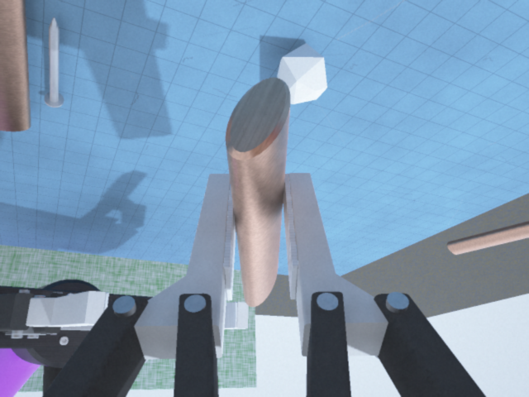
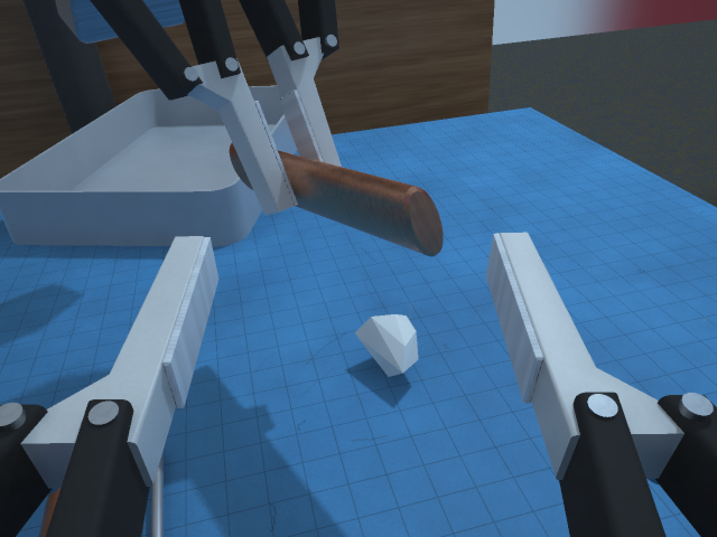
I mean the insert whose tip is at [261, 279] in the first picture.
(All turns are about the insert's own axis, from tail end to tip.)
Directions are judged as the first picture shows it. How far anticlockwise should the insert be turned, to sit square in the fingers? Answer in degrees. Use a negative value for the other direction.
21.4
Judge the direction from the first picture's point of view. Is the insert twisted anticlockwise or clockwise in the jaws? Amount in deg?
21.4 degrees clockwise
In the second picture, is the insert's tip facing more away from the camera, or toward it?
Toward
